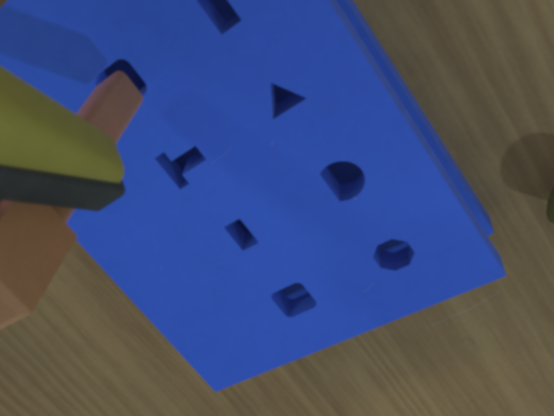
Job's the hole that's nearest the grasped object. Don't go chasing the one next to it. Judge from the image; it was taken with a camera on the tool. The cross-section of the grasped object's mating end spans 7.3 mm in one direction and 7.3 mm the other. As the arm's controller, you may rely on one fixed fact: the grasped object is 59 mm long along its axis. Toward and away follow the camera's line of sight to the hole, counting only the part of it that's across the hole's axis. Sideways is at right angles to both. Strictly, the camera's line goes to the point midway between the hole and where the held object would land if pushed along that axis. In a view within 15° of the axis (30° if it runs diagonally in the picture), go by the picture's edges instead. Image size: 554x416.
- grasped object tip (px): (119, 94)
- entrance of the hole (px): (120, 85)
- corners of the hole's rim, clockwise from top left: (91, 80), (123, 54), (150, 90), (118, 113)
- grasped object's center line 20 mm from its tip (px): (81, 148)
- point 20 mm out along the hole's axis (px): (93, 130)
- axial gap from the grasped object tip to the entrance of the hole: 7.5 mm
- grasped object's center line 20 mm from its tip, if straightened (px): (90, 144)
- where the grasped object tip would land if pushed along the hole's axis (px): (128, 78)

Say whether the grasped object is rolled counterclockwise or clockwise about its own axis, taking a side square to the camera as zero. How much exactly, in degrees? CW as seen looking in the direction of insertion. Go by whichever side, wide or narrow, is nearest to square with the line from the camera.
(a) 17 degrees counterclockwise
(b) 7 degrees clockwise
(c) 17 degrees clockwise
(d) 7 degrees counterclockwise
c

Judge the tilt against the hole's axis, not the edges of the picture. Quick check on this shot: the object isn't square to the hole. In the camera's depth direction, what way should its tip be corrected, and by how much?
Away from the camera, 5°

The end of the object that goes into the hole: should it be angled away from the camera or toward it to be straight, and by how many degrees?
Away from the camera, 5°

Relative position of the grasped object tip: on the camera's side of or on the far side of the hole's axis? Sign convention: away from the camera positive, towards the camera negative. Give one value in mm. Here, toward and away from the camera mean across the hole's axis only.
-2.0

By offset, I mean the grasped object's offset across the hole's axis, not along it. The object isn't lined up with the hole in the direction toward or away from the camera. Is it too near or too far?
Too near

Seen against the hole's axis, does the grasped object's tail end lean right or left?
left
